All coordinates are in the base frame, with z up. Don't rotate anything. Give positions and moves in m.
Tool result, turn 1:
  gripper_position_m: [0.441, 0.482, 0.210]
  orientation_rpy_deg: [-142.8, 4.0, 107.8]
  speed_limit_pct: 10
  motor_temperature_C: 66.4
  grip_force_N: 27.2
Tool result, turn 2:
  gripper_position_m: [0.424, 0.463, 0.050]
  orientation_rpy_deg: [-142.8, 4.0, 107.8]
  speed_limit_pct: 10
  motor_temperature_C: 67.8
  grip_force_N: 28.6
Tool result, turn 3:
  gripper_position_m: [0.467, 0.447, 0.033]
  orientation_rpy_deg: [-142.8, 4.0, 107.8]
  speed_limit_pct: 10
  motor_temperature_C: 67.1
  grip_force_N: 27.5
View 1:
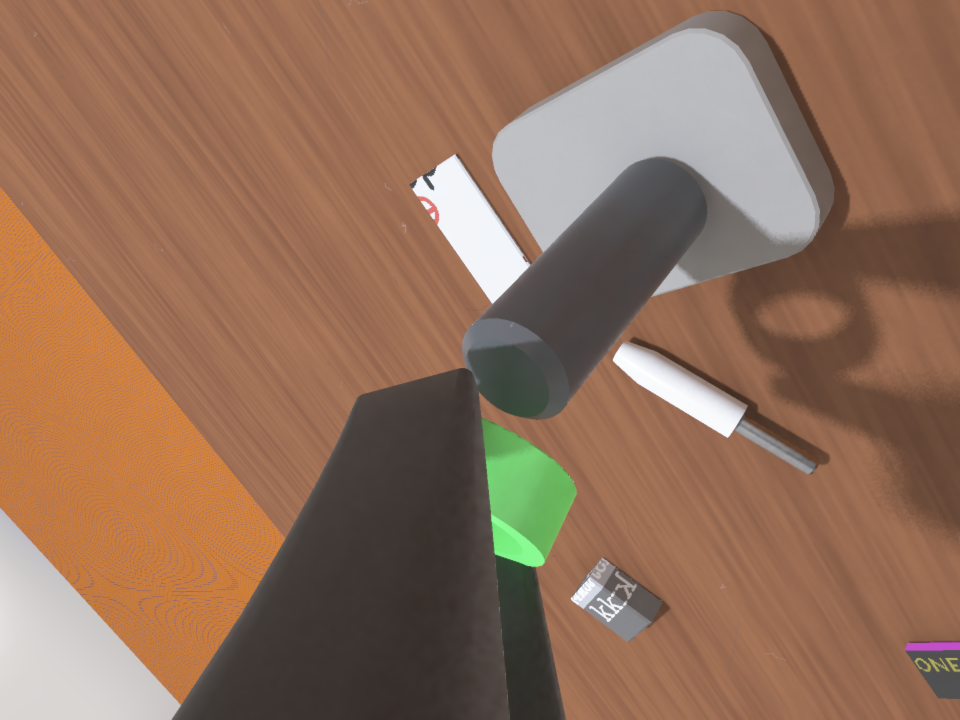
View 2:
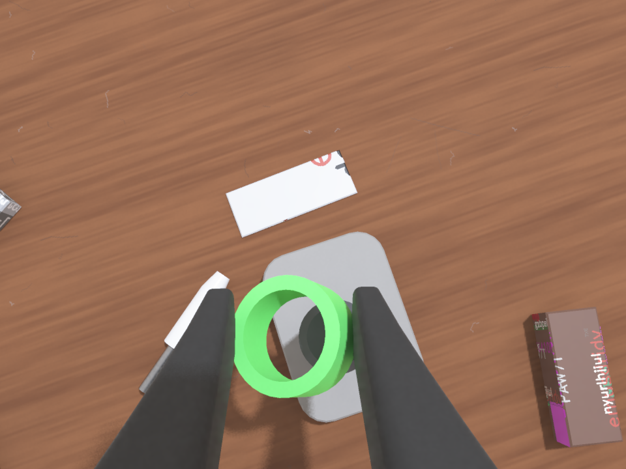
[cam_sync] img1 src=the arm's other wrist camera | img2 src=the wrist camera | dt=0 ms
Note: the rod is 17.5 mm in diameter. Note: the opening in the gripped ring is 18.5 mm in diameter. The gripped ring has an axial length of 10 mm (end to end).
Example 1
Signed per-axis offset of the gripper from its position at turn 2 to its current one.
[0.043, -0.016, -0.017]
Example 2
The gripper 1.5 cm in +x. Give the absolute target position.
[0.482, 0.447, 0.033]
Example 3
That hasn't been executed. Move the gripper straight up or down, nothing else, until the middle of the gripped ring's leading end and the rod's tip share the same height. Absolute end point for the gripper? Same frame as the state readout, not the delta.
[0.467, 0.447, 0.025]
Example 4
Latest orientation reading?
[-142.8, 4.0, 107.8]
